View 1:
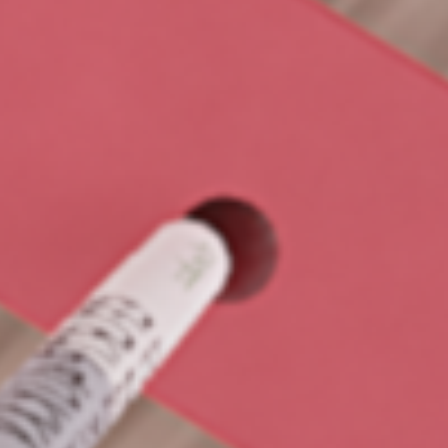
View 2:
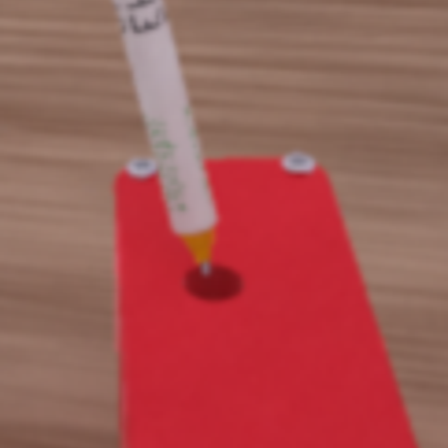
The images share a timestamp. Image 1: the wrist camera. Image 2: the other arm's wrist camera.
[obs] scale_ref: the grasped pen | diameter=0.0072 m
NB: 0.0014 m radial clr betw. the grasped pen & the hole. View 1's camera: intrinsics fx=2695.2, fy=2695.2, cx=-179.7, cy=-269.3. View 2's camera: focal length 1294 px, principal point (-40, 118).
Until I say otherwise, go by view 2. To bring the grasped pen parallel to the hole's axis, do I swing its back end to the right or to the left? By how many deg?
Right, 14°
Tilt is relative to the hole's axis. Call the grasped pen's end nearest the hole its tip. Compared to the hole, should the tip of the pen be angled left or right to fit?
Left.
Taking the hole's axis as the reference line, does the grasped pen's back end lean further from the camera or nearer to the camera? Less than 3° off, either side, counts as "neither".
Further
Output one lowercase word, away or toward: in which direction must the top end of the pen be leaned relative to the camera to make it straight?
toward
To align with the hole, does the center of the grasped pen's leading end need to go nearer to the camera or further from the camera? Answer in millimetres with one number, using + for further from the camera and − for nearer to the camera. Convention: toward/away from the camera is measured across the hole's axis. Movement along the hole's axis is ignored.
-2
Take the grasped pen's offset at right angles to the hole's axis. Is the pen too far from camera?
Yes
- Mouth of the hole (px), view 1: (225, 250)
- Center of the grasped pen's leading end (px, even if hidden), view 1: (201, 244)
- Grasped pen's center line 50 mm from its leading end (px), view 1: (96, 362)
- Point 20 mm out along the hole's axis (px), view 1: (258, 272)
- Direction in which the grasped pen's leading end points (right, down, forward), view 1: [0.29, 0.01, 0.96]
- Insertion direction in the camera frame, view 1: [0.01, 0.10, 1.00]
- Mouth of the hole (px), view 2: (213, 282)
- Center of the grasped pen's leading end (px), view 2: (207, 272)
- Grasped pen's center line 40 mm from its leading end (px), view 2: (149, 45)
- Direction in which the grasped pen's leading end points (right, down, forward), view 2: [0.28, 0.92, 0.28]
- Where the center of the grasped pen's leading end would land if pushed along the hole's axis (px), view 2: (207, 274)
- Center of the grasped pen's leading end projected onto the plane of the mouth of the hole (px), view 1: (201, 244)
